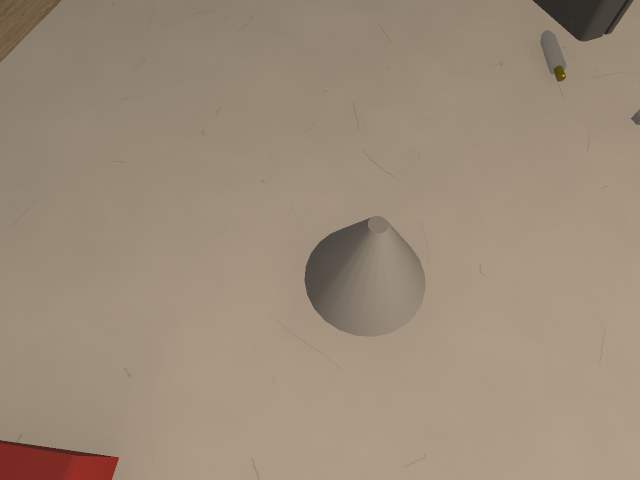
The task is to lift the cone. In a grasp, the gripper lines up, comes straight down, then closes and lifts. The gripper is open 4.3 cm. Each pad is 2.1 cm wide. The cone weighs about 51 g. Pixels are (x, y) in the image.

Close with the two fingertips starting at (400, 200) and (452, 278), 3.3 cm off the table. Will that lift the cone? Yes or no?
No
